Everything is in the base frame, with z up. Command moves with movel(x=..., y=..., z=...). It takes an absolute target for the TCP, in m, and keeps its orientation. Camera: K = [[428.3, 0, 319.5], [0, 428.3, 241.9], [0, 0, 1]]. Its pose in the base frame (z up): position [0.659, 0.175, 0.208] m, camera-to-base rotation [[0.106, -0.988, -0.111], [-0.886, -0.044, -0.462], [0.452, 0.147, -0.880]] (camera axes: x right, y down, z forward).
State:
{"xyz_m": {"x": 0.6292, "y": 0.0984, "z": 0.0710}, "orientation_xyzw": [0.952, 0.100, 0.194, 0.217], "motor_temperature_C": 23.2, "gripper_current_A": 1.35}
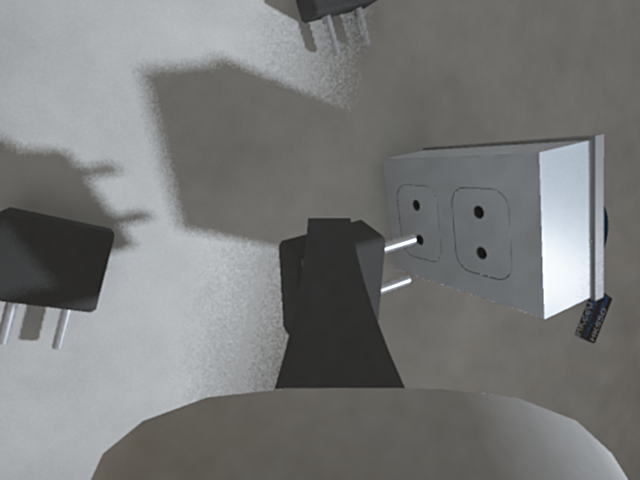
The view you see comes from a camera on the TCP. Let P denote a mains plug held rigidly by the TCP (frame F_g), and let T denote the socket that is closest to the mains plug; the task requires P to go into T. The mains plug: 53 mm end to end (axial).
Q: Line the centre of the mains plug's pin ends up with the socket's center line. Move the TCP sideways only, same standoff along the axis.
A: movel(x=0.6287, y=0.0982, z=0.0658)
